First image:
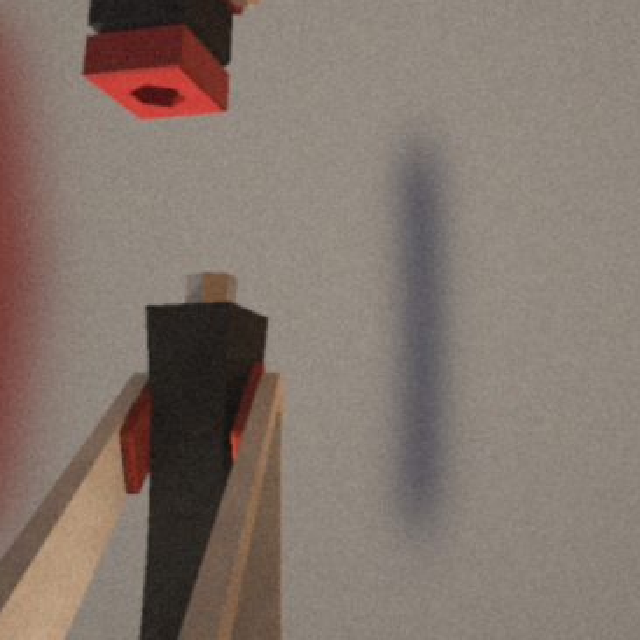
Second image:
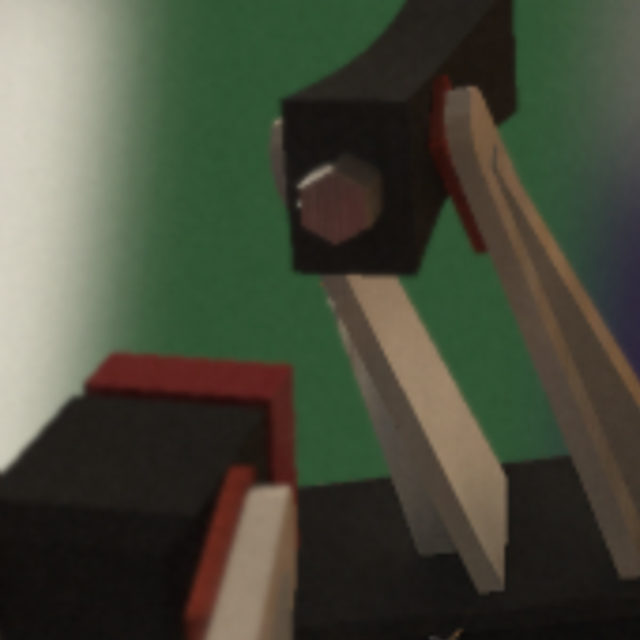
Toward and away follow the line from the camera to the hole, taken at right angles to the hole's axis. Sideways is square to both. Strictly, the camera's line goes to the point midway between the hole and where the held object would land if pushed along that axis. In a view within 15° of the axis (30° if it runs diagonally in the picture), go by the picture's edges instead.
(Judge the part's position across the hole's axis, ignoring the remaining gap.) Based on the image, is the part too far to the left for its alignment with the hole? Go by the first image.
No
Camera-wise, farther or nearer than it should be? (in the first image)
Farther
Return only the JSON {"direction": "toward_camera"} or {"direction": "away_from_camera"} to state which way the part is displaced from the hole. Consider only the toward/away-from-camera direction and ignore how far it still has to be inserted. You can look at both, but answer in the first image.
{"direction": "away_from_camera"}
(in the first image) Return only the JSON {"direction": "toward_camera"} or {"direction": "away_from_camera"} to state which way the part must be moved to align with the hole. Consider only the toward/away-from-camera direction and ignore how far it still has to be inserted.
{"direction": "toward_camera"}
